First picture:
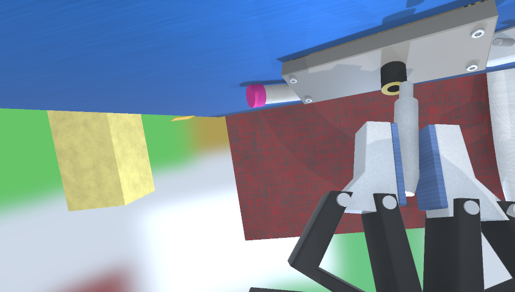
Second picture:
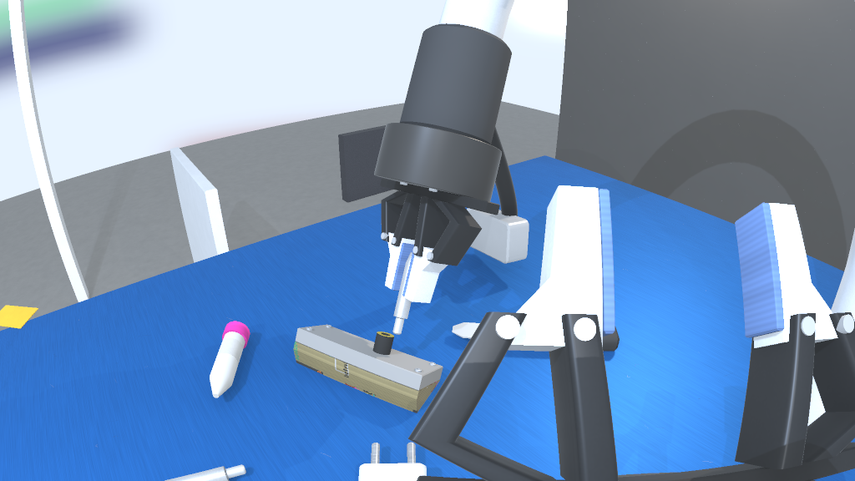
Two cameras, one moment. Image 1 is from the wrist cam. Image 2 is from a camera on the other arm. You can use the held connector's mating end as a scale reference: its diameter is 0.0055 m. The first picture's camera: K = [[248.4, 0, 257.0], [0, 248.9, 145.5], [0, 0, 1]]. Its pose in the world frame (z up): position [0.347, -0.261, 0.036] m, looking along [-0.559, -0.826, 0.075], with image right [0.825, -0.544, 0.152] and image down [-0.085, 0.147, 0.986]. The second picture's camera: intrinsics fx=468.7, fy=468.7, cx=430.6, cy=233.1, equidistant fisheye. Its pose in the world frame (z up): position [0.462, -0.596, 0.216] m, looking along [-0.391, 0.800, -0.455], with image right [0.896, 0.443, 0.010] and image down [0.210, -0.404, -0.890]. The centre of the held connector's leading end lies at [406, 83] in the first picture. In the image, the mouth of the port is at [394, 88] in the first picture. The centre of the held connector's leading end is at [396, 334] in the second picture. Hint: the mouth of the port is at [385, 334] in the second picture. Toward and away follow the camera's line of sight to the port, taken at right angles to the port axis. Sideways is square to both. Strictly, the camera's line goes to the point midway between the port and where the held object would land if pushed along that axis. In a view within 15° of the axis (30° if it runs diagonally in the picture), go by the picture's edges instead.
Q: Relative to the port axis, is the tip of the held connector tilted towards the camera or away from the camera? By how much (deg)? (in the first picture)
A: away, 6 deg
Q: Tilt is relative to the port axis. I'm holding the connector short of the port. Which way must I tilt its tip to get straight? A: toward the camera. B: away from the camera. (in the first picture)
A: A
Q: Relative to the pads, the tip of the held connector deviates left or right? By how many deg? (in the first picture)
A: right, 10 deg
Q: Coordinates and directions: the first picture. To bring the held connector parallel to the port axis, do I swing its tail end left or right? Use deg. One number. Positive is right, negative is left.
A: 4
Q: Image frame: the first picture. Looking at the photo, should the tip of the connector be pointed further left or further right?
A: It should be pointed further left.
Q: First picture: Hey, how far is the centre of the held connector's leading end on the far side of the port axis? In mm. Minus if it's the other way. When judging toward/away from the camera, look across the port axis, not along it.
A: -5
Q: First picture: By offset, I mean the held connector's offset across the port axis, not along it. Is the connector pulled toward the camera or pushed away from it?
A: pulled
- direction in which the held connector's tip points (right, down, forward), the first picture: [0.25, -0.88, 0.40]
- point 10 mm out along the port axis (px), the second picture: [389, 319]
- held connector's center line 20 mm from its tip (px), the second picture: [403, 303]
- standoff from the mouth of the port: 1 mm
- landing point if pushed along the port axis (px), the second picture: [396, 336]
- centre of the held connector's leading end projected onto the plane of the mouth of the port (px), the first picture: [406, 81]
